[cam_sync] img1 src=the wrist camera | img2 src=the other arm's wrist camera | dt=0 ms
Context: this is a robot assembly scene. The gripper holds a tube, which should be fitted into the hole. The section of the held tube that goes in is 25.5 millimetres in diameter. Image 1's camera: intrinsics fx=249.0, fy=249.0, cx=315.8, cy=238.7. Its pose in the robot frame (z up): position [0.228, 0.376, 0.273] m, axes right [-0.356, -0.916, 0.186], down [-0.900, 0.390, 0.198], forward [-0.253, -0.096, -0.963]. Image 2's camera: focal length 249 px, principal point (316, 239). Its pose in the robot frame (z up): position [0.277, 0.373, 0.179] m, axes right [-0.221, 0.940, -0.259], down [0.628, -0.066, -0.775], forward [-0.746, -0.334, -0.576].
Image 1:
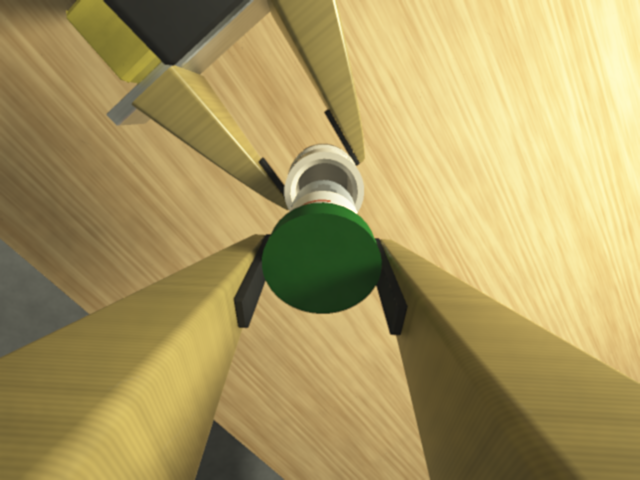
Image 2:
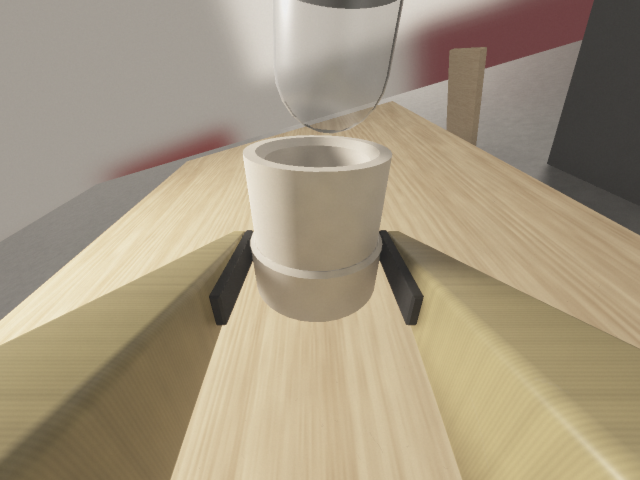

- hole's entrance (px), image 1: (324, 193)
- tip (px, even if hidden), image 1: (323, 202)
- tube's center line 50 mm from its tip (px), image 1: (321, 263)
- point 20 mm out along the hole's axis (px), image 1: (325, 206)
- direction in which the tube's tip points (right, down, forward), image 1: [0.04, -0.45, 0.89]
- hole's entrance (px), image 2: (317, 149)
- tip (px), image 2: (326, 131)
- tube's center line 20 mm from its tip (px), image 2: (335, 27)
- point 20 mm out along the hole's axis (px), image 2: (318, 47)
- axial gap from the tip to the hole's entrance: 4 mm
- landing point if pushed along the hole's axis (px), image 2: (325, 146)
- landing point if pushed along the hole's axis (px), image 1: (323, 200)

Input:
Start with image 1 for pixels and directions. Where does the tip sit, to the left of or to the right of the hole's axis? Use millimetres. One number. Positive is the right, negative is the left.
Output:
0

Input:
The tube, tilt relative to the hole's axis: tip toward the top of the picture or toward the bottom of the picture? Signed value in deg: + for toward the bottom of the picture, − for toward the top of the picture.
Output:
-3

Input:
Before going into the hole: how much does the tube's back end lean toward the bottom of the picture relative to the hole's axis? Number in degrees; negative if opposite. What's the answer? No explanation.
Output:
+3

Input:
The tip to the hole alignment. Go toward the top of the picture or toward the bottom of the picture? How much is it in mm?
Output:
up, 3 mm

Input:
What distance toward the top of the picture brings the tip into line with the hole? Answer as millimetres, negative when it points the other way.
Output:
+3

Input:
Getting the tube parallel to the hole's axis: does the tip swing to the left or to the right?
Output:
left

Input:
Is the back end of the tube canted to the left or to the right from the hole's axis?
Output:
left
